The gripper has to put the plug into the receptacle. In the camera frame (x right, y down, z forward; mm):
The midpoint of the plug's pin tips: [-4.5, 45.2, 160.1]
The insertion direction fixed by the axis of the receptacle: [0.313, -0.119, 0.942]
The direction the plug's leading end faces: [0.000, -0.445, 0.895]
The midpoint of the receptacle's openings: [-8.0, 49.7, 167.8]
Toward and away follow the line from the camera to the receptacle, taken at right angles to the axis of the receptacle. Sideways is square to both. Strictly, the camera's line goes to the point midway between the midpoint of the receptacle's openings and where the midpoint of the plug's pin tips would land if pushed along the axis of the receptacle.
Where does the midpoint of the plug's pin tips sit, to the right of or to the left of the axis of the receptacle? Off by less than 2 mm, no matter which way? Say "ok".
ok
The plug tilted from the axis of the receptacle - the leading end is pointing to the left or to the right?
left
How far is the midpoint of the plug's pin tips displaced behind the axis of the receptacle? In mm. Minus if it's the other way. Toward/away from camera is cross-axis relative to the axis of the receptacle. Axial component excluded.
-8
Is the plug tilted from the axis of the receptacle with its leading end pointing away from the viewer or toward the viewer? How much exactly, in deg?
toward, 4°
